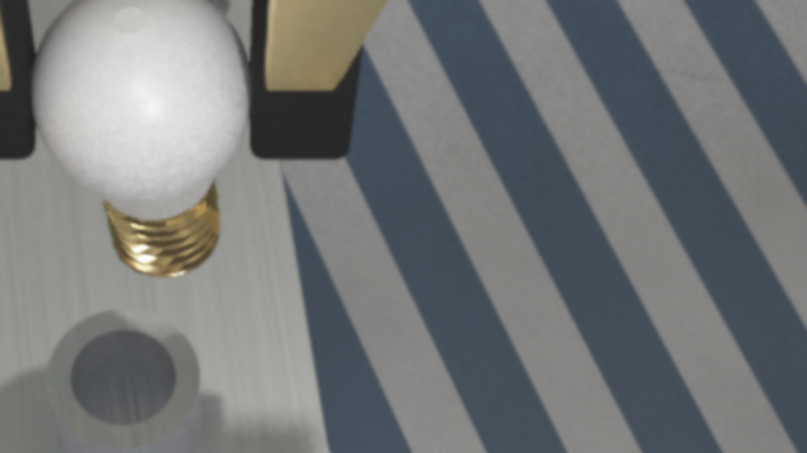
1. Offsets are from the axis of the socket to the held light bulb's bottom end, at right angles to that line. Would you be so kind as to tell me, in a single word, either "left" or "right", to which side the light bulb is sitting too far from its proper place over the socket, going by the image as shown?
right
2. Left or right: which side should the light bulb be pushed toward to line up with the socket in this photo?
left
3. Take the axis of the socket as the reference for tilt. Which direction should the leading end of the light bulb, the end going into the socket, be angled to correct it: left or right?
left
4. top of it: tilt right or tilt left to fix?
right
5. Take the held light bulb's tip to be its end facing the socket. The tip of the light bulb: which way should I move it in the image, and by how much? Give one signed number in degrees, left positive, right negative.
4°
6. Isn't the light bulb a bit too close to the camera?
No
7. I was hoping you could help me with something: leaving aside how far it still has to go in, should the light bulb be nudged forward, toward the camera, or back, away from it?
forward
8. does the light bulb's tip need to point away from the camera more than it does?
yes
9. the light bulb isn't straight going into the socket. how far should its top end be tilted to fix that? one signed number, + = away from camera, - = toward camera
-3°
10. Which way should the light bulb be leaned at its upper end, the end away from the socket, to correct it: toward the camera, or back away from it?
Toward the camera
